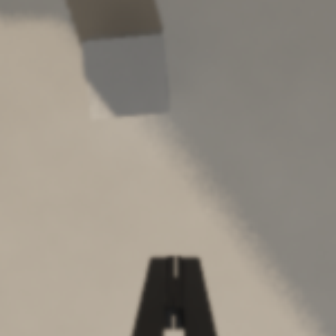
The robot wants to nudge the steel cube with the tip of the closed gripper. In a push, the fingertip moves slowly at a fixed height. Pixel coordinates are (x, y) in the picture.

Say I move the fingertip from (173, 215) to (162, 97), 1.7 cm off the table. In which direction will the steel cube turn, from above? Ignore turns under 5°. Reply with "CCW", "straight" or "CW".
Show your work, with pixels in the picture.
In the picture, it goes mostly up.
The center of mass is at (128, 72).
The push's line passes right of the center of mass.
Pushing up, right of the center of mass, turns it counterclockwise.
Answer: CCW
